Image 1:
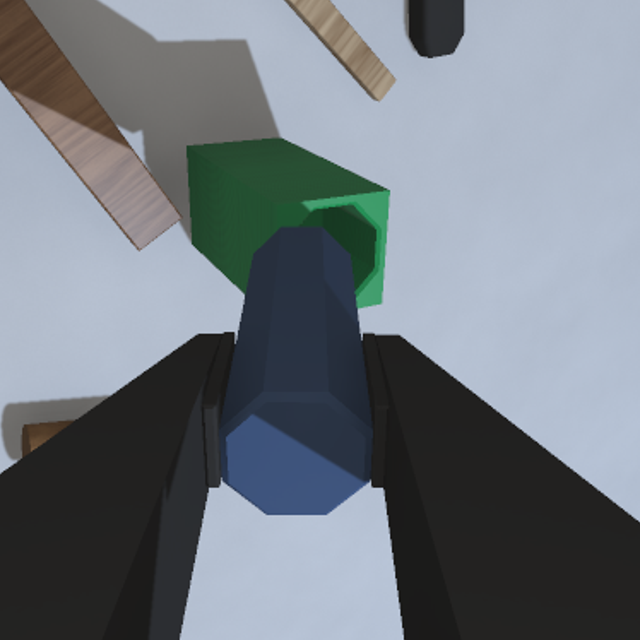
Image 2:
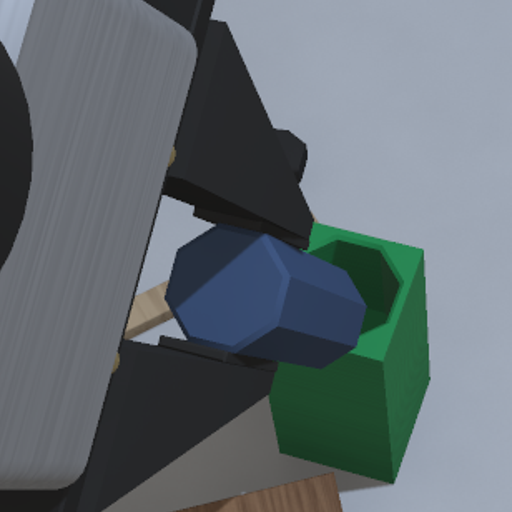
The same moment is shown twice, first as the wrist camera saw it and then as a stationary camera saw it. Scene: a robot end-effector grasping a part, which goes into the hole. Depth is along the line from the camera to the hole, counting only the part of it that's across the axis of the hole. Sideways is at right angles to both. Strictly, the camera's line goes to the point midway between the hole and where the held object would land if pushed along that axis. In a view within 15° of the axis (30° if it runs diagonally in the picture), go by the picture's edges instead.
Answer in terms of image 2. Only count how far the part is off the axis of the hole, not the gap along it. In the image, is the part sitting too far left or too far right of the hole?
Left
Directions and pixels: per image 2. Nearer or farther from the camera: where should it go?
farther
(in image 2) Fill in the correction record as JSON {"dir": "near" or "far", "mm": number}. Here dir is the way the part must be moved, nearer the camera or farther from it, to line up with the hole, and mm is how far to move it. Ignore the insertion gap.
{"dir": "far", "mm": 11.4}
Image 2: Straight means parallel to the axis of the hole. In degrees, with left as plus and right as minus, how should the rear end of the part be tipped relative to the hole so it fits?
-12°
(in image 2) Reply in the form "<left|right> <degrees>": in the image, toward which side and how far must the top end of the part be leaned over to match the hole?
right 12
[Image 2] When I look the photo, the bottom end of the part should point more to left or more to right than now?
left
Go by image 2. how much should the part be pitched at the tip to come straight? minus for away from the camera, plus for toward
+25°
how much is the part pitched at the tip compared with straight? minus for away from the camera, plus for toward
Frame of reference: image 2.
-25°
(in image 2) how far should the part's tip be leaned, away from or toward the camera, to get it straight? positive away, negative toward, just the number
-25°
